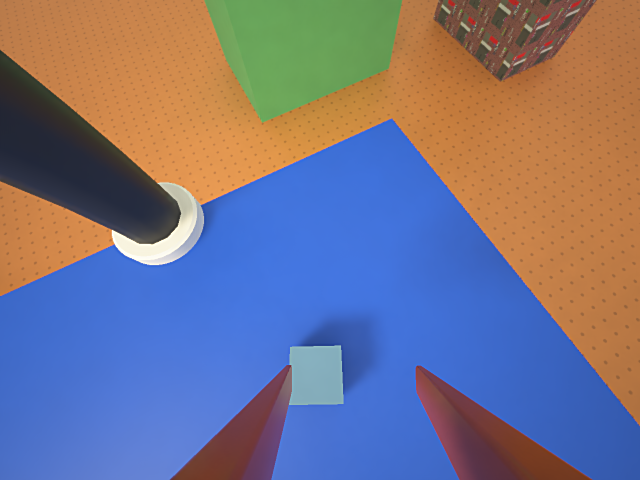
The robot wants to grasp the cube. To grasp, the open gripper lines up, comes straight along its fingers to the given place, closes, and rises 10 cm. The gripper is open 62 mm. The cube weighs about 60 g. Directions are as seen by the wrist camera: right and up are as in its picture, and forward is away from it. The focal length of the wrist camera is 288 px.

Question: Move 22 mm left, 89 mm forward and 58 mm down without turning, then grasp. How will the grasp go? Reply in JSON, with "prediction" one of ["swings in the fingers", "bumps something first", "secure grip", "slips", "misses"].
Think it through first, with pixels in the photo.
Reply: Open fingertips: (275, 396) and (351, 397)
Their height above the table: 19 mm
Way in: clear.
The fingers overlap it by 21 mm from their tips.
Width at the pads: 40 mm
Once gripped, the pads press on it head-on.
Weight: about 60 g
Center of mass: (317, 372)
The pads can hold that.
Answer: {"prediction": "secure grip"}

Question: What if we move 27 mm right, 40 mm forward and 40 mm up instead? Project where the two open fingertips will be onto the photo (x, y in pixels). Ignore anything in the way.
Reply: (339, 286) and (436, 285)

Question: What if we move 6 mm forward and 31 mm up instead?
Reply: (293, 314) and (411, 314)

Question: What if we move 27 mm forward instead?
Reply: (296, 356) and (400, 356)

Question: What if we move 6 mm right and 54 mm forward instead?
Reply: (308, 340) and (398, 340)
